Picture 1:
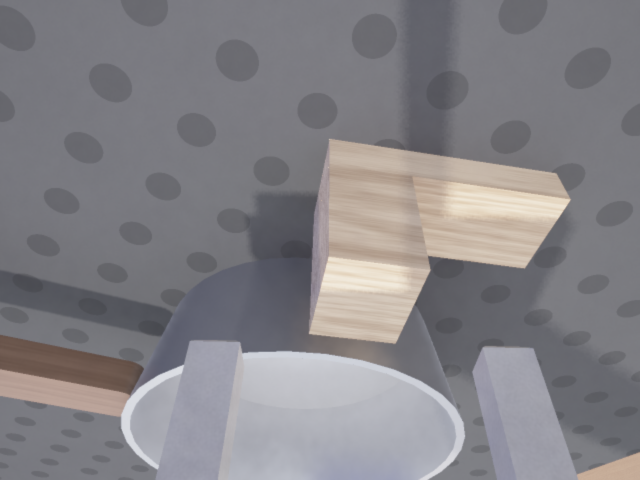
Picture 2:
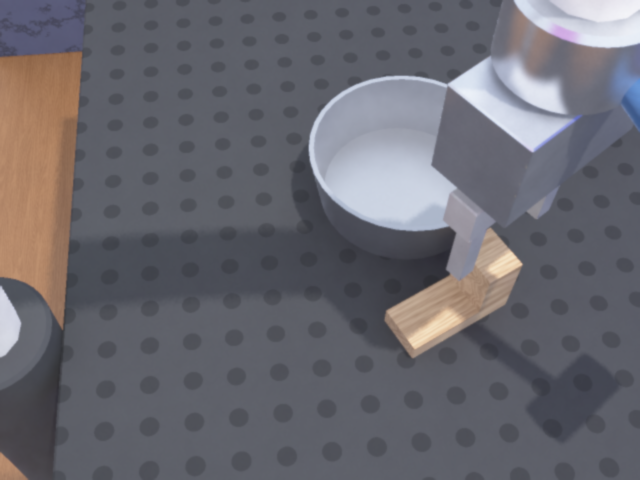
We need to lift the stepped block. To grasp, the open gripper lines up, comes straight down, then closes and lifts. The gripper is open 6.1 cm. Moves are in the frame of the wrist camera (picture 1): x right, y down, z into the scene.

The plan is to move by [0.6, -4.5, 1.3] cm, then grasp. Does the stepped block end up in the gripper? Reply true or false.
false

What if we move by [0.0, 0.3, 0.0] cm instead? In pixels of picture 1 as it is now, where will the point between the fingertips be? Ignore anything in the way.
[359, 363]

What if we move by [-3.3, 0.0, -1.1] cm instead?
[225, 362]

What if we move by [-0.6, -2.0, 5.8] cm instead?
[331, 265]

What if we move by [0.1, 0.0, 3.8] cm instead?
[354, 327]

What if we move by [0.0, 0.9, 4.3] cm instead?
[349, 349]

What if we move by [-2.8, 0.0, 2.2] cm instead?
[261, 336]

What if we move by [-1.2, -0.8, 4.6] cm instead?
[315, 301]
